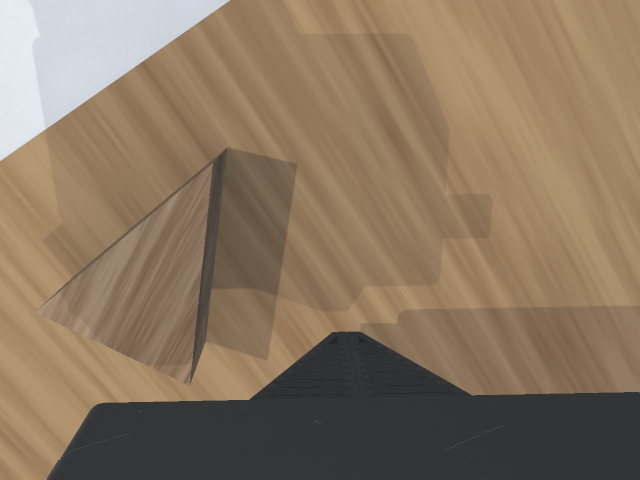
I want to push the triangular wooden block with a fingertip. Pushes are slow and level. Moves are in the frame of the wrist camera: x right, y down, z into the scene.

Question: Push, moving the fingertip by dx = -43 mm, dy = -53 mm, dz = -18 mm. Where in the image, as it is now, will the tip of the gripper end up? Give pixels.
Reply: [187, 150]

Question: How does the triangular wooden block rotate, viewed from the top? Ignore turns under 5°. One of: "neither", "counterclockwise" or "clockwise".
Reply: counterclockwise
